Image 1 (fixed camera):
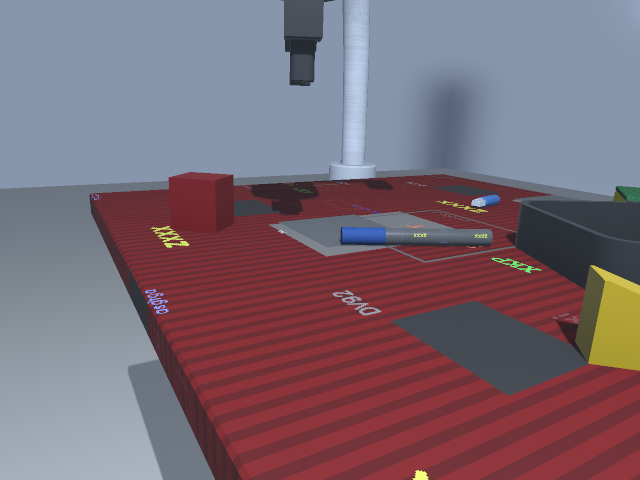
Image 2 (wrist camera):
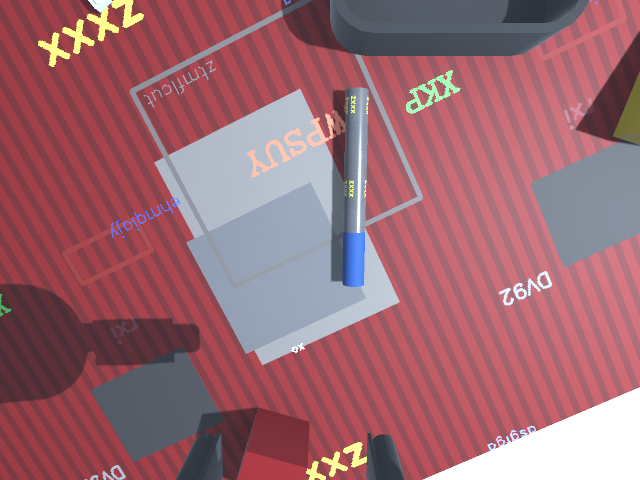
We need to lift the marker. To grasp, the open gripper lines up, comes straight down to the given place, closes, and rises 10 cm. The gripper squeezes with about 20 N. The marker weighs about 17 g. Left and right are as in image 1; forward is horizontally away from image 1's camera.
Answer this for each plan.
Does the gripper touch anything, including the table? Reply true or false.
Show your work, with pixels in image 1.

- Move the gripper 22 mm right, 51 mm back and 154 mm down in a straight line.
Path of the gripper's tip: (300, 83) to (319, 262)
Height above the table: 141 mm to -12 mm
After 151 mm, a finger hits the table at (332, 259).
Answer: true
